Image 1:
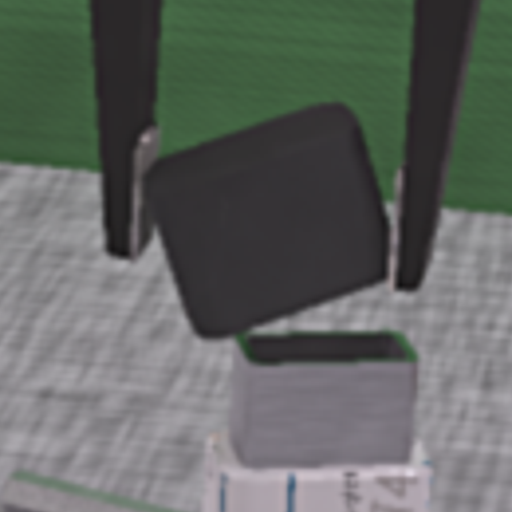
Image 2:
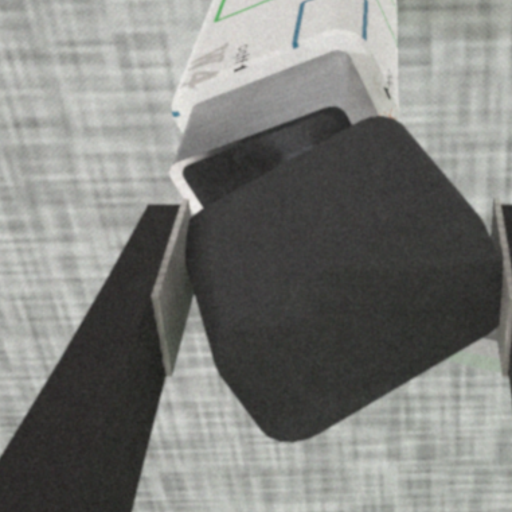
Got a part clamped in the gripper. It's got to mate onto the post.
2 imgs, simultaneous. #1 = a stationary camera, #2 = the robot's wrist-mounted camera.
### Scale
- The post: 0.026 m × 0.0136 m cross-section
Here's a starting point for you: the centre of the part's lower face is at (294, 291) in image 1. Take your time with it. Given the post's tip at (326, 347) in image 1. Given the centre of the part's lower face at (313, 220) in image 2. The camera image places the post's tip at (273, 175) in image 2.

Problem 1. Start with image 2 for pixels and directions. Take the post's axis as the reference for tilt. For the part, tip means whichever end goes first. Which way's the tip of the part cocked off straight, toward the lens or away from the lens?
Away
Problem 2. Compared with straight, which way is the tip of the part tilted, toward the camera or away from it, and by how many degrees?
Away from the camera, 8°
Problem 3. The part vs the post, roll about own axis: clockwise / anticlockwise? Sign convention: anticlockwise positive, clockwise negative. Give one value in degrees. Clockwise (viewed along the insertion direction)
-1
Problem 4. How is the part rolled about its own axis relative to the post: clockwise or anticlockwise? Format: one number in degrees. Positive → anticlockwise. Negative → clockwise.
-1
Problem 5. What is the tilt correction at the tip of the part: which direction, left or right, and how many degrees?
Right, 18°
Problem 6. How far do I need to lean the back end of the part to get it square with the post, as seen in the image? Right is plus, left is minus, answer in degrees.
-18°
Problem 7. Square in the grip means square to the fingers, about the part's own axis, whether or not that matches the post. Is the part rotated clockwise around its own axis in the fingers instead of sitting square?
No
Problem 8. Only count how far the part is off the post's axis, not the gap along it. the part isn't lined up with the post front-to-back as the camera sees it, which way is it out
back, away from the camera
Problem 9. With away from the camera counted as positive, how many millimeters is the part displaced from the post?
1.1 mm
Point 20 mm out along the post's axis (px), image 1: (336, 219)
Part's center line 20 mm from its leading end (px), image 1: (255, 168)
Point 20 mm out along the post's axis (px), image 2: (255, 270)
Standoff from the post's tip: 7.3 mm
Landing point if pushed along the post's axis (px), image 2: (317, 188)
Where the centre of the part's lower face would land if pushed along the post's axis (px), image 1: (290, 337)
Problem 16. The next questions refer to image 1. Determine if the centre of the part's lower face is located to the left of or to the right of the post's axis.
Left
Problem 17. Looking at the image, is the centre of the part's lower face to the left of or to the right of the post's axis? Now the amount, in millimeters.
Left, 5.4 mm
